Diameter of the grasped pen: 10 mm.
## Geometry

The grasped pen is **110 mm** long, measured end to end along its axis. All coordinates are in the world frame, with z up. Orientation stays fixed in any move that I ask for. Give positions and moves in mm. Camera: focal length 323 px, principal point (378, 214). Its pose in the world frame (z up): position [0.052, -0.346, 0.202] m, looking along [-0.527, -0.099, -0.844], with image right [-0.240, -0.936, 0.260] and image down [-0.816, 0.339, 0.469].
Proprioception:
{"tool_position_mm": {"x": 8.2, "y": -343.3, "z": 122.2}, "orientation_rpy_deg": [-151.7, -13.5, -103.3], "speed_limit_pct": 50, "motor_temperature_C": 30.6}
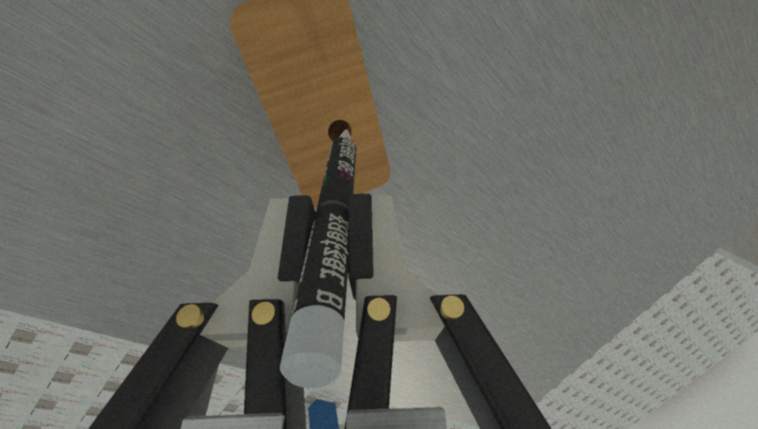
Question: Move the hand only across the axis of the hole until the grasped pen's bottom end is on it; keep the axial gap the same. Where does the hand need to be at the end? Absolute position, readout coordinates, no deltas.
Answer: {"x": 4.8, "y": -341.3, "z": 122.2}

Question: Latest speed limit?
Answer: 50%
